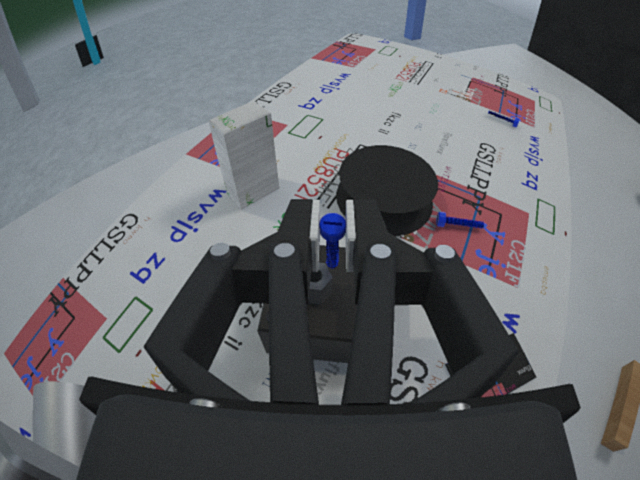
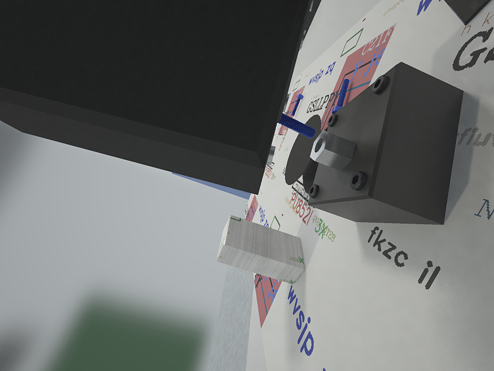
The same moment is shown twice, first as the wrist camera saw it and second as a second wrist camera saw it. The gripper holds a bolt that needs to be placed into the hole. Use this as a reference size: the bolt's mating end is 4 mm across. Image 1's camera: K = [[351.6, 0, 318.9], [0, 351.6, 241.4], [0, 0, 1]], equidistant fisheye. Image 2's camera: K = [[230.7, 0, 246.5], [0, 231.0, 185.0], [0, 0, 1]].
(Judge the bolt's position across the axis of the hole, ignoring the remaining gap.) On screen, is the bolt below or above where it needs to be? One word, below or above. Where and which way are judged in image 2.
above
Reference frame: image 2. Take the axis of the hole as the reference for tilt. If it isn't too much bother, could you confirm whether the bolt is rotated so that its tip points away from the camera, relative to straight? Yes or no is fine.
Yes
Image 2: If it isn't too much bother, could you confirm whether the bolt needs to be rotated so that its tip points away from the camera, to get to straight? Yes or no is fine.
No
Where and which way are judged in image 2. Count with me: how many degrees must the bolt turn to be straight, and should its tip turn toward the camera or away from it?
8 degrees, toward the camera.
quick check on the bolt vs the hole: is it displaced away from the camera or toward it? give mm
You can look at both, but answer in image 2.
away from the camera, 6.4 mm
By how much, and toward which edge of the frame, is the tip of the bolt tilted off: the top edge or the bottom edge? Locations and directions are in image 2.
4° toward the bottom edge
